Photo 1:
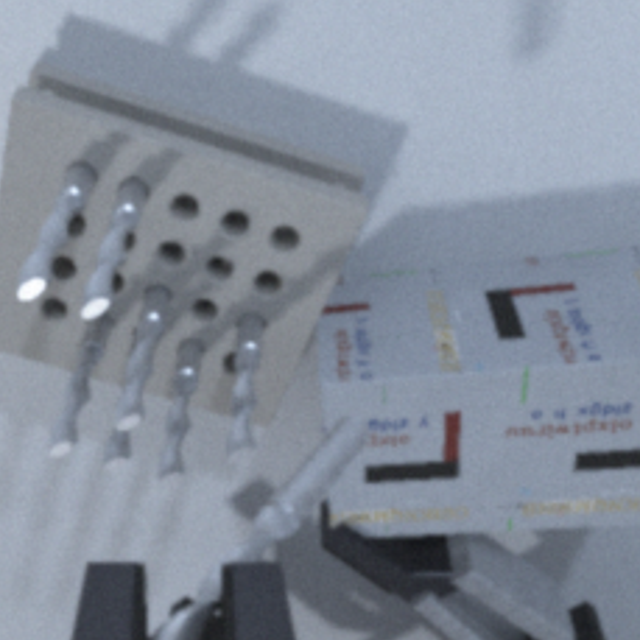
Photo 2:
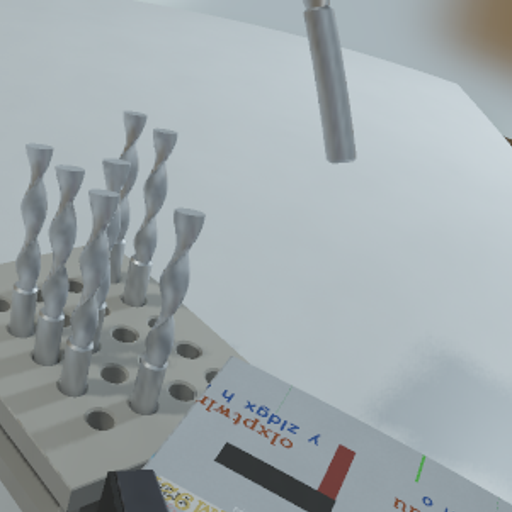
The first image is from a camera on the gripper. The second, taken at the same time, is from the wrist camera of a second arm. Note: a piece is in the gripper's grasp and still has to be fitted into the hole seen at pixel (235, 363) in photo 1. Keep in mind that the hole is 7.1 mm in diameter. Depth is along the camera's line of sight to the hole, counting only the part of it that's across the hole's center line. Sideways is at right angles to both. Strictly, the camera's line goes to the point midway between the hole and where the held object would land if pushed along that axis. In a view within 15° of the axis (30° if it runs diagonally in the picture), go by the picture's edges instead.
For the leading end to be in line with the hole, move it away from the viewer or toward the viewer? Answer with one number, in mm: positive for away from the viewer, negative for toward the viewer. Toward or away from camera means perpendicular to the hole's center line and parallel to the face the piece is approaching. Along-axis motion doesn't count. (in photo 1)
33.5
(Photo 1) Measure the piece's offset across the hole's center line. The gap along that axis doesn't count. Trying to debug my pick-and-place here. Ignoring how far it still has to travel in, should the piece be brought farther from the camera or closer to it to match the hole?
Farther
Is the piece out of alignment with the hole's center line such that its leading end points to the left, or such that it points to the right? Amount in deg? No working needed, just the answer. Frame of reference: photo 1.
Right, 25°
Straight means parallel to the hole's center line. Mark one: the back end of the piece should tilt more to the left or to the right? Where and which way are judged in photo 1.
right
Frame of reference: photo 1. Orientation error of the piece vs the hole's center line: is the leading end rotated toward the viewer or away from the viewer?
Away
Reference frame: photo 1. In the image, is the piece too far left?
No
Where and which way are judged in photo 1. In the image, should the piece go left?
Yes
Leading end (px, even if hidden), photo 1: (354, 429)
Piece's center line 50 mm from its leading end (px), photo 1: (230, 578)
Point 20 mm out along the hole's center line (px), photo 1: (231, 406)
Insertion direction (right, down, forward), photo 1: [0.11, -0.67, 0.73]
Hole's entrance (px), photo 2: (100, 418)
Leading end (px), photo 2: (341, 161)
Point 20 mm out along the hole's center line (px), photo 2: (115, 355)
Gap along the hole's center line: 71.3 mm
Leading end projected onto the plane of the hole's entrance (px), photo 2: (256, 411)
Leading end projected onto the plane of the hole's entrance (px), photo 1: (341, 254)
